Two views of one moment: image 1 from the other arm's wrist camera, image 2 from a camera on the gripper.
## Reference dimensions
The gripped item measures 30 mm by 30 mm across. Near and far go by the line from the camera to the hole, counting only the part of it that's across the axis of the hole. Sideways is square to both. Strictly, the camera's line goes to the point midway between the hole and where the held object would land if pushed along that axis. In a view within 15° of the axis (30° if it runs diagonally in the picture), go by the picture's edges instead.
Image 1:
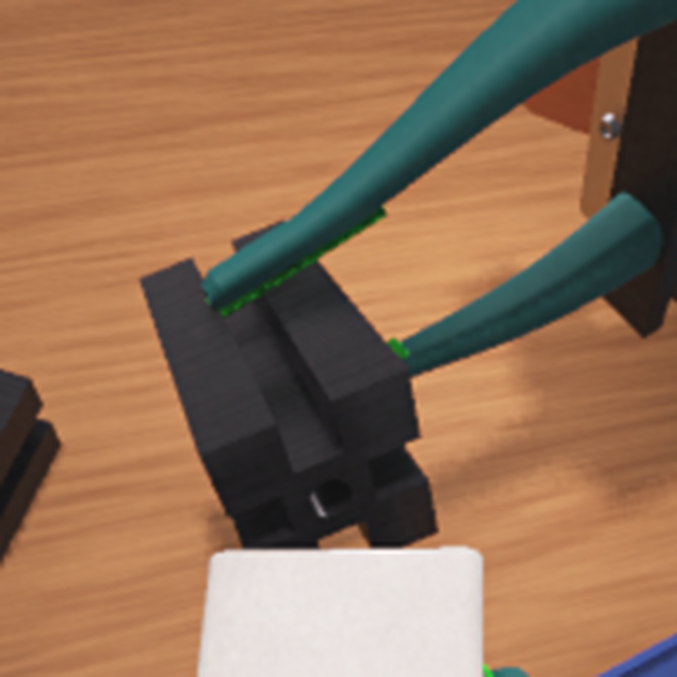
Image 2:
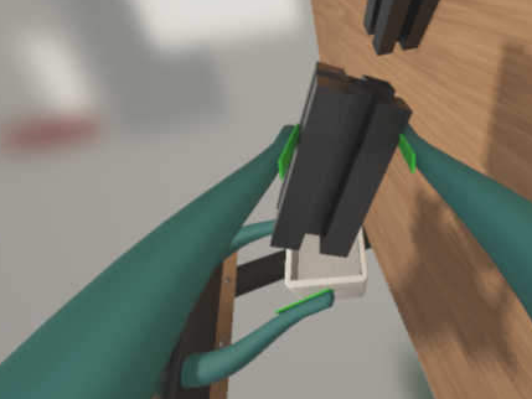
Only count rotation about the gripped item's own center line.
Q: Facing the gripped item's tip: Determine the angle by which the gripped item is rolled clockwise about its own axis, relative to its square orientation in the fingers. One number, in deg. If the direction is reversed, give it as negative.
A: 5

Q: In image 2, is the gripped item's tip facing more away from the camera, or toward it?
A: Away
